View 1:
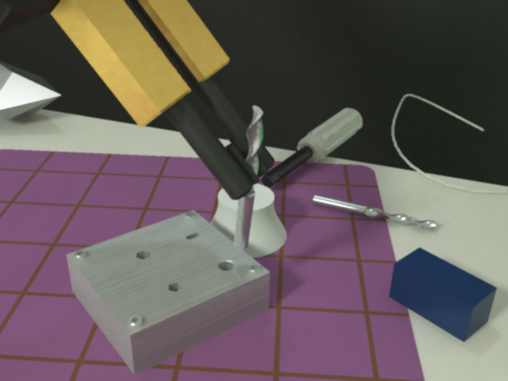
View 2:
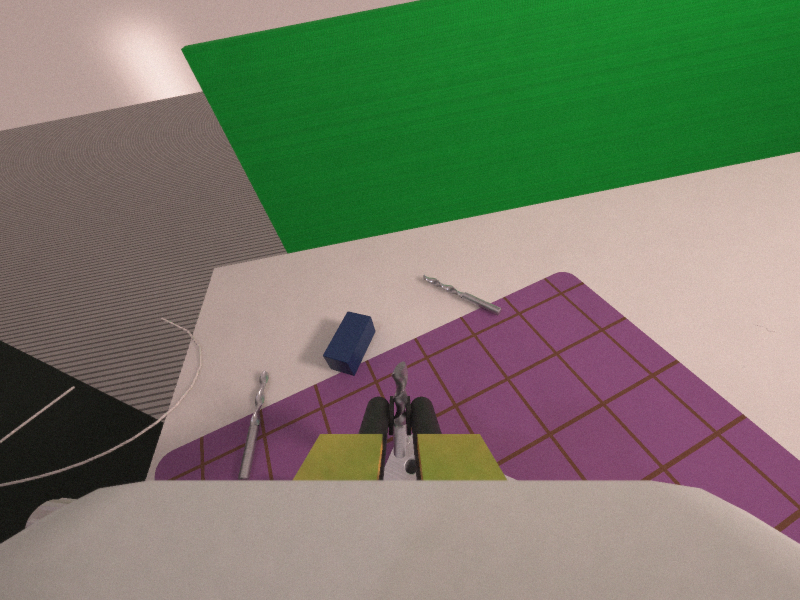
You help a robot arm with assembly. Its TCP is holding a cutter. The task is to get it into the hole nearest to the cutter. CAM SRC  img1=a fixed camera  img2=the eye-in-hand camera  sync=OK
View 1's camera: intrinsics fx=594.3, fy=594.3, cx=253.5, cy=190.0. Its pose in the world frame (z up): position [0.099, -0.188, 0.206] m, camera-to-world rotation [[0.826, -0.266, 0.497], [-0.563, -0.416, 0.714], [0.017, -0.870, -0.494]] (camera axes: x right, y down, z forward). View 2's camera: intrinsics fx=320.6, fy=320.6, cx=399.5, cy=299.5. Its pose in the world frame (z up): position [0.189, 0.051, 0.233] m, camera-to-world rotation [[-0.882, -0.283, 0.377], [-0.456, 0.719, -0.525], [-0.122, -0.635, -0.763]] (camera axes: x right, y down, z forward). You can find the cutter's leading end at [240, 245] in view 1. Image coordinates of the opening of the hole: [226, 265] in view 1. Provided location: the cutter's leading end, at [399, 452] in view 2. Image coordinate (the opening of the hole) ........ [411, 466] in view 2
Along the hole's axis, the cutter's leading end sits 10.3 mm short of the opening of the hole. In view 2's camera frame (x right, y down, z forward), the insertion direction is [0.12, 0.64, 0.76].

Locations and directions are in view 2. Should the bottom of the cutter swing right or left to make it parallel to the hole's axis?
Right
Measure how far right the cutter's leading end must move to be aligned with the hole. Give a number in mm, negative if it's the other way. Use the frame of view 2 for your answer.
6
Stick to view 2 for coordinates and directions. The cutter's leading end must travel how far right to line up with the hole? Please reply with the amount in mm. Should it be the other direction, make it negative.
6
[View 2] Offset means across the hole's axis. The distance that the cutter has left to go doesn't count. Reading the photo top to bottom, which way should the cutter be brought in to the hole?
Toward the bottom
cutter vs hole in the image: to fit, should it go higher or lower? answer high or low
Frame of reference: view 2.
low
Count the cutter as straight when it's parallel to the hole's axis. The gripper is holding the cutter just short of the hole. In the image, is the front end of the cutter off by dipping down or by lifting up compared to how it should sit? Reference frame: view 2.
down
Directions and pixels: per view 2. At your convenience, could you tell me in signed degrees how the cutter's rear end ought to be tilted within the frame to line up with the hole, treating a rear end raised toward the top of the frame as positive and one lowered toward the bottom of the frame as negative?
-9°
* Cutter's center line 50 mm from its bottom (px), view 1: [250, 167]
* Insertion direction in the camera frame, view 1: [-0.02, 0.87, 0.49]
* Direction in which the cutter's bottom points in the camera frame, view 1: [-0.10, 0.76, 0.64]
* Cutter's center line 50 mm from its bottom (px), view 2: [399, 406]
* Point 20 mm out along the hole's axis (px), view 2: [407, 457]
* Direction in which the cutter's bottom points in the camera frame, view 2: [0.00, 0.76, 0.65]
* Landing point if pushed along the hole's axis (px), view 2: [401, 457]
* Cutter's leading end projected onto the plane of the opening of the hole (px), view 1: [240, 262]
